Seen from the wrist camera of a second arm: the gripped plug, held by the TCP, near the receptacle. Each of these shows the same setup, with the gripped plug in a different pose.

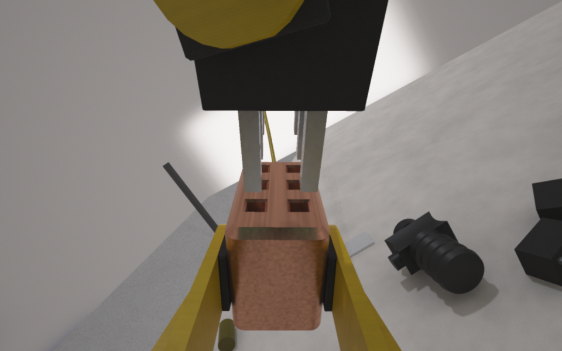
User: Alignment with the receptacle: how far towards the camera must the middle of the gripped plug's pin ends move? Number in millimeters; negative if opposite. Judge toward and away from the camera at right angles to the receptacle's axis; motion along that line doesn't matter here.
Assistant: -11.3
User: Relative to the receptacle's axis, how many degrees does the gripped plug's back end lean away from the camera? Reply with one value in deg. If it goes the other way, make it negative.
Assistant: -13
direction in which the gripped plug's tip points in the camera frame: [-0.01, 0.79, 0.61]

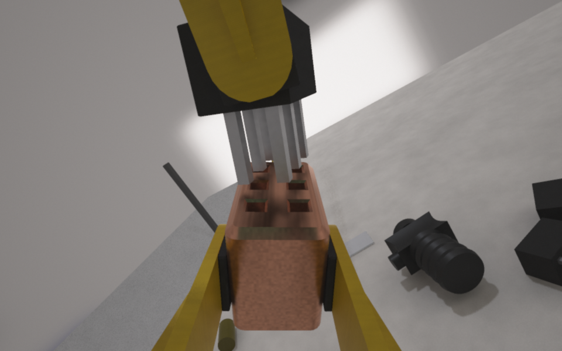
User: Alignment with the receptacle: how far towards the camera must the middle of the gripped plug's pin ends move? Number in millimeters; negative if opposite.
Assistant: +5.8
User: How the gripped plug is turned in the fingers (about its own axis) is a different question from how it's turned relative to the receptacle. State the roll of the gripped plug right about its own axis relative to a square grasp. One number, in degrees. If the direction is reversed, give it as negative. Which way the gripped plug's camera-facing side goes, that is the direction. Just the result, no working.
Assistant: -14
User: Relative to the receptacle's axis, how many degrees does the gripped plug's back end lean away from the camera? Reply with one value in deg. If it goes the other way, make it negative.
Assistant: +8
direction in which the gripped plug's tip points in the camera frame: [0.16, 0.94, 0.29]
